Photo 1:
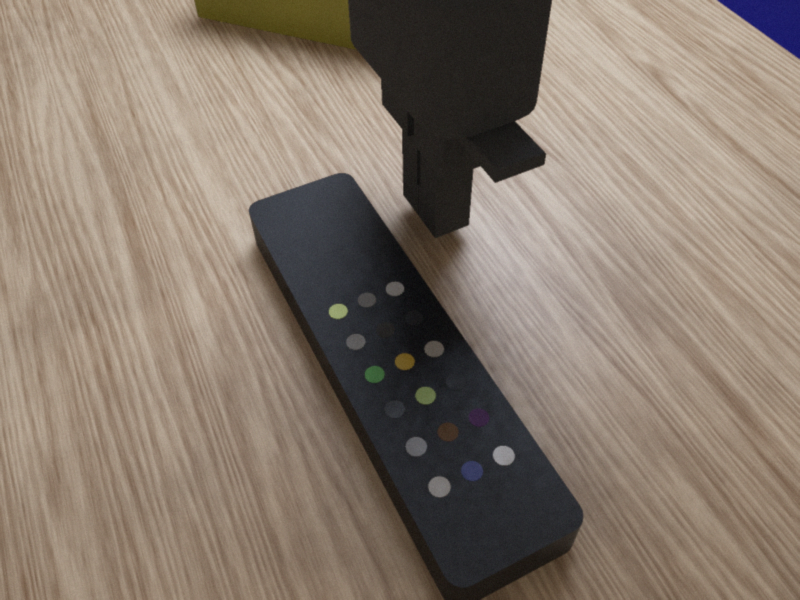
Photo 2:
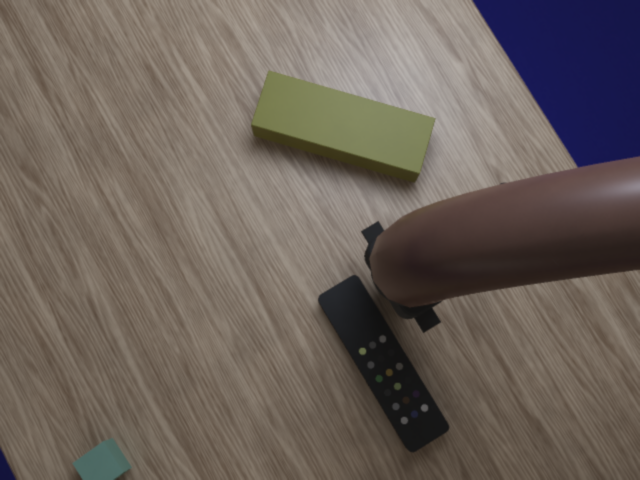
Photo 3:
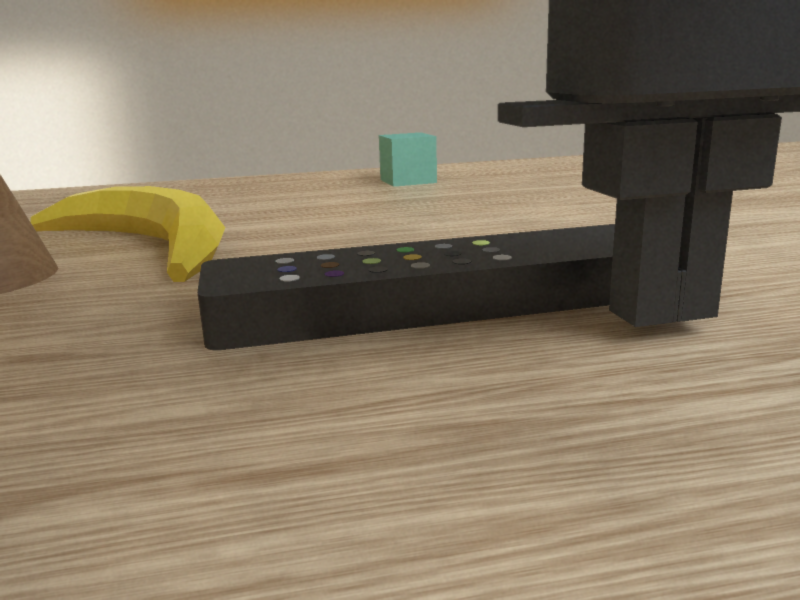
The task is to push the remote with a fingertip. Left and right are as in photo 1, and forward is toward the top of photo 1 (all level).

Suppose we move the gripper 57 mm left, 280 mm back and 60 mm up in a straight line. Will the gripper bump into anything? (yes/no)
yes
